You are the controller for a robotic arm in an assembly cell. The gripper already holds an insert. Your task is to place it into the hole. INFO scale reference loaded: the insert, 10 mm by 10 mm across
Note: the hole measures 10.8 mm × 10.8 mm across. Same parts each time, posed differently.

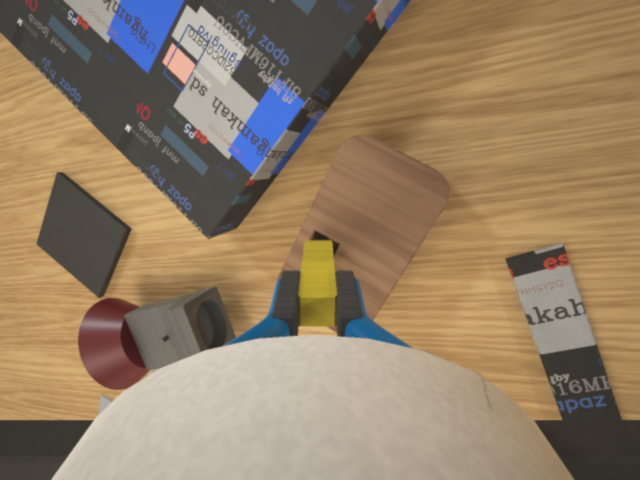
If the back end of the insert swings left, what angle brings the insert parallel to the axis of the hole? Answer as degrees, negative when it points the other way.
+17

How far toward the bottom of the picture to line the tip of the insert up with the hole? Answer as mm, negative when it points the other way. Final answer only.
0.0

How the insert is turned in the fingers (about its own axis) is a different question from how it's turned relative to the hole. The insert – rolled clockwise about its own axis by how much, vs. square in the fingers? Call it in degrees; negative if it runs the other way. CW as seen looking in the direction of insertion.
0

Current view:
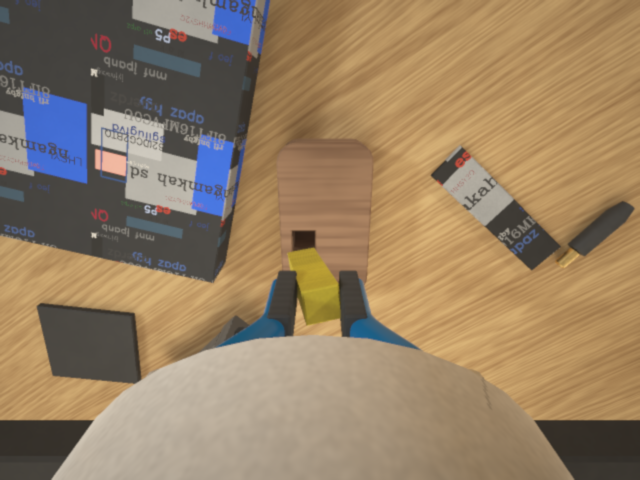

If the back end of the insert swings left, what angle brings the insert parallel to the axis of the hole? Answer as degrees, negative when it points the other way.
+10

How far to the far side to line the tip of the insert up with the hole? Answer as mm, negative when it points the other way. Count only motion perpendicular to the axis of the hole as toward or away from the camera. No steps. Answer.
+4.5

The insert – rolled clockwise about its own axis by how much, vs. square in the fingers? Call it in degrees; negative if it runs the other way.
-8

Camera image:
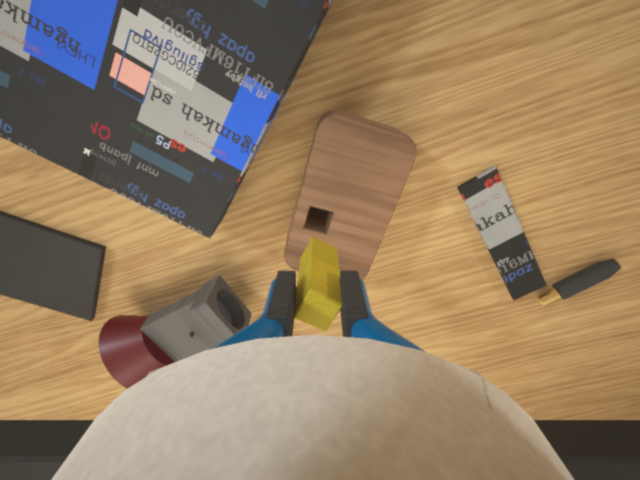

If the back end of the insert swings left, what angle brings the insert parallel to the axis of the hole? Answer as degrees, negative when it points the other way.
0

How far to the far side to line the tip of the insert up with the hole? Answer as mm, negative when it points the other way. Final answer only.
-1.6

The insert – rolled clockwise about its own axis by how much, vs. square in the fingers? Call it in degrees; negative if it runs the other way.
+28

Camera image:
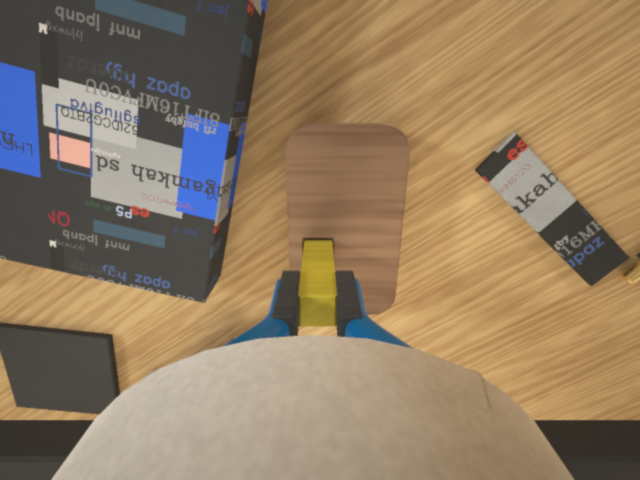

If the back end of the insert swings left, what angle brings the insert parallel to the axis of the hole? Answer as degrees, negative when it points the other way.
0

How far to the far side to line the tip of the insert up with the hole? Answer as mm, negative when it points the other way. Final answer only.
0.0

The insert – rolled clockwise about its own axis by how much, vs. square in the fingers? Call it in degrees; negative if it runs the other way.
0

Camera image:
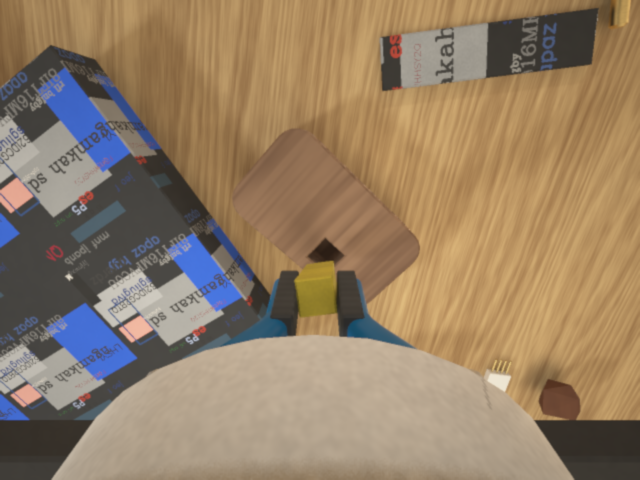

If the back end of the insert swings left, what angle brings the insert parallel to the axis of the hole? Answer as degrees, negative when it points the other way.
-2

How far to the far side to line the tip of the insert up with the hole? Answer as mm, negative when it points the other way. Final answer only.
-3.4

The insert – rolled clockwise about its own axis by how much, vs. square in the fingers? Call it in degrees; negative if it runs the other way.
-8

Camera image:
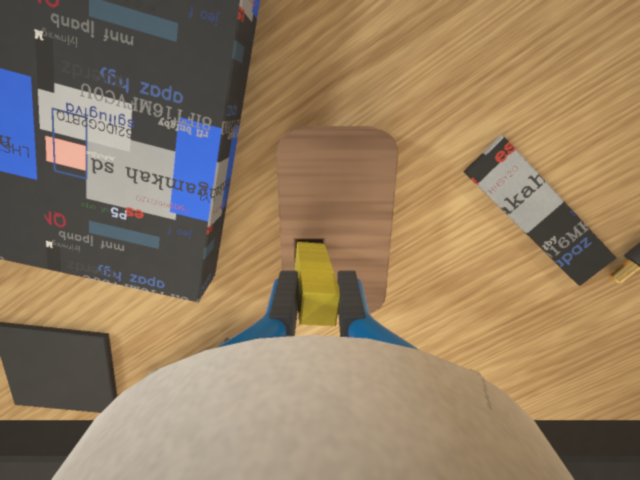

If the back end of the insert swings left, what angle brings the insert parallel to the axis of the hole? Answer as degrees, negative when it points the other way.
+6

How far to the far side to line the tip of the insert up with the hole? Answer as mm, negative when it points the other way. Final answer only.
+0.2

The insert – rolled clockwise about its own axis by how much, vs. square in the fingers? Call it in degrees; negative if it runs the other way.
+7

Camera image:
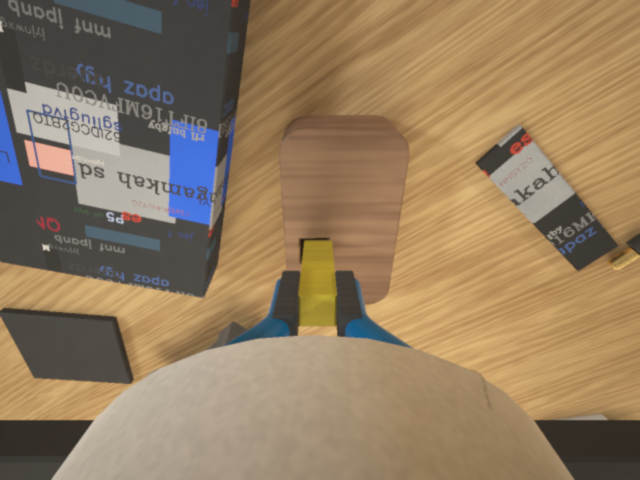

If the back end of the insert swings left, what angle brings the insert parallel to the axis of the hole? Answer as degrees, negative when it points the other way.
-1

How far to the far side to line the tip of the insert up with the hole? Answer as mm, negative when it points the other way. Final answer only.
+0.1

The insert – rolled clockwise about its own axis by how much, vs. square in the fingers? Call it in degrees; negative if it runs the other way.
0

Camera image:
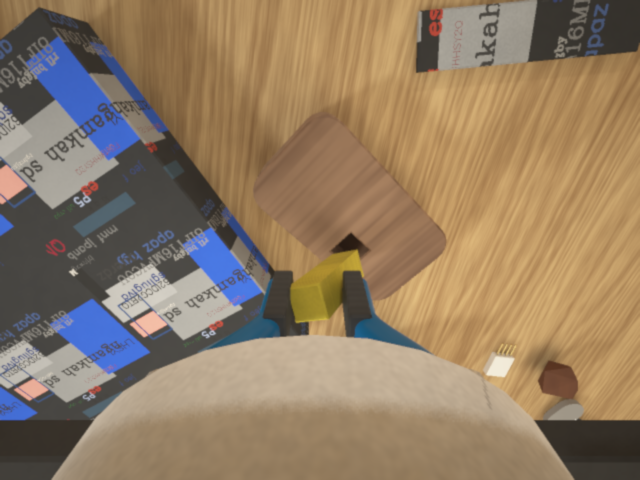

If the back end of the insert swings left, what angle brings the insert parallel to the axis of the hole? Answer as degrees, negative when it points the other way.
-20

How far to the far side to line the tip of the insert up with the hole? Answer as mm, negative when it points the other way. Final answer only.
-1.1

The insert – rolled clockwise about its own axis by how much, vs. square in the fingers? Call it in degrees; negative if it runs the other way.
-16
